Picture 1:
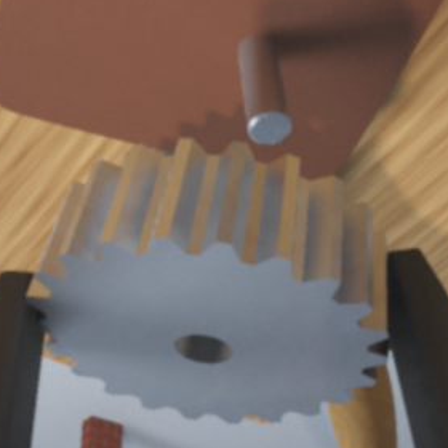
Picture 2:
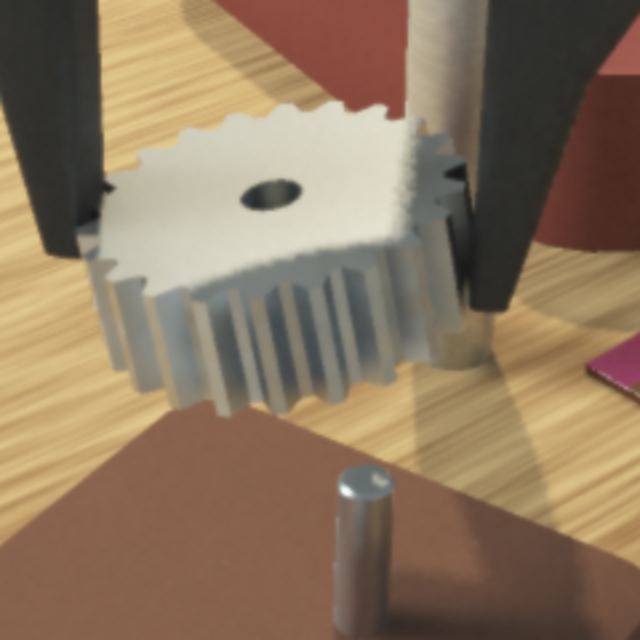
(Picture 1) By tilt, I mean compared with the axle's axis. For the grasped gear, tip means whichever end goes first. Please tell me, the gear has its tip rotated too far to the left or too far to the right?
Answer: Too far to the right.
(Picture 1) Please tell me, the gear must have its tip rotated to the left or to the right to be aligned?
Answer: To the left.
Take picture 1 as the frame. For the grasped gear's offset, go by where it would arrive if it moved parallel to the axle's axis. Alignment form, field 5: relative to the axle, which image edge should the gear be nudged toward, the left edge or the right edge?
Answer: Right edge
